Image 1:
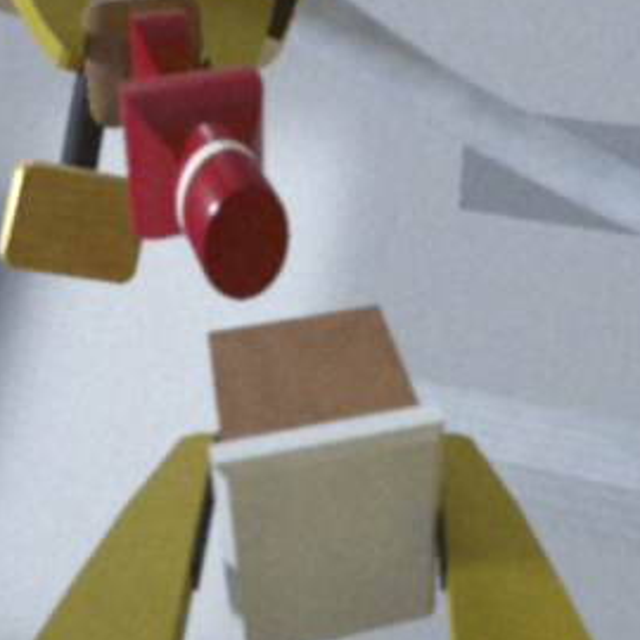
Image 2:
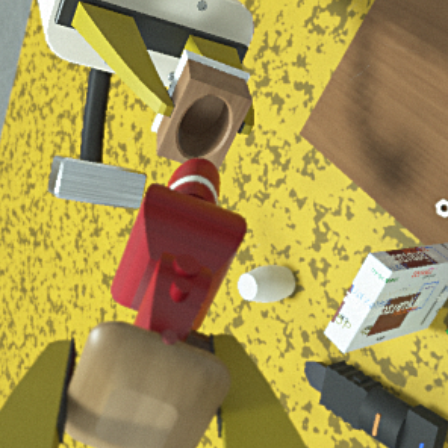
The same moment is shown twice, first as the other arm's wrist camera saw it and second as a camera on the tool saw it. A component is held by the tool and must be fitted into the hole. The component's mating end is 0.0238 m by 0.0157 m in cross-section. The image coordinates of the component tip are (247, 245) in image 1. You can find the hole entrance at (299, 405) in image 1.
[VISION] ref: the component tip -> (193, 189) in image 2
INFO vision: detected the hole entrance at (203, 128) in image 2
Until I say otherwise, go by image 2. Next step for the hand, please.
Tilt the component's tail end 9.7° right and 3.2° to the far side, pivoting on its tip. Roll it 2.9° clockwise, as seen from its tail end. Shift the component 5.9 mm right and 4.5 mm to the near side. Then slide it straight in.
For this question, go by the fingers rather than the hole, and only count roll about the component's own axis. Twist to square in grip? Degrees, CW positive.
-20.3°
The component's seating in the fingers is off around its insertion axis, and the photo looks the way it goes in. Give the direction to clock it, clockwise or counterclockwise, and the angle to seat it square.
counterclockwise, 20.3°
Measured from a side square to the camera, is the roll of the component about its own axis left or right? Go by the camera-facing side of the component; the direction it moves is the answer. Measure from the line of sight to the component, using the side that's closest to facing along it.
right
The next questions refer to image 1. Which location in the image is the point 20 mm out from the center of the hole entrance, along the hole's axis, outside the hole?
(277, 317)
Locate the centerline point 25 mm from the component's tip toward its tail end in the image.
(206, 172)
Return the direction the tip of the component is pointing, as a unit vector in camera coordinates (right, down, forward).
[0.41, 0.47, -0.78]
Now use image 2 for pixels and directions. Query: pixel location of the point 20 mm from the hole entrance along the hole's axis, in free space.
(208, 156)
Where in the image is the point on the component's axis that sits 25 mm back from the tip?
(181, 236)
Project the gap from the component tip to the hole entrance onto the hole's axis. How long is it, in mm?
31.1 mm
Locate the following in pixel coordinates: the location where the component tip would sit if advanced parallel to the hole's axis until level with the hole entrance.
(188, 142)
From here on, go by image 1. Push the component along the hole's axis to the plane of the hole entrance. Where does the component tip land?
(275, 372)
